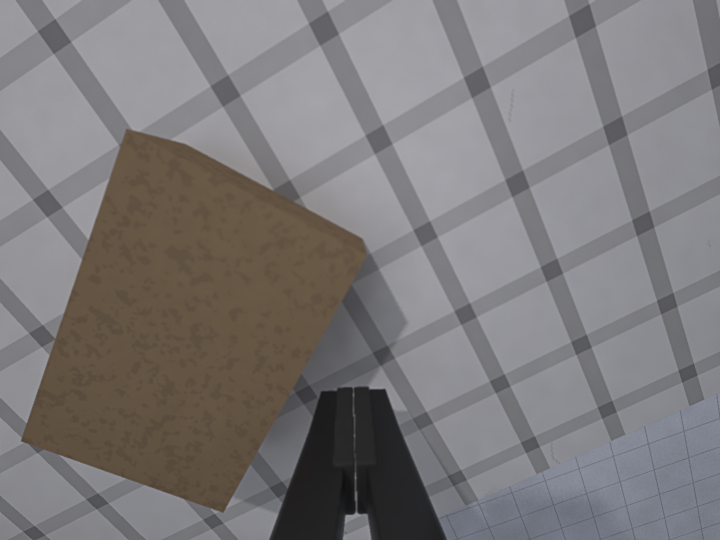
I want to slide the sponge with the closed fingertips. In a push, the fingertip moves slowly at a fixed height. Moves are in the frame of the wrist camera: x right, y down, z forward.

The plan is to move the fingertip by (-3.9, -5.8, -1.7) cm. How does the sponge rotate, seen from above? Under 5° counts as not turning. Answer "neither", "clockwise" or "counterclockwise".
counterclockwise

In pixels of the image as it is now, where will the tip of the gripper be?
(223, 239)
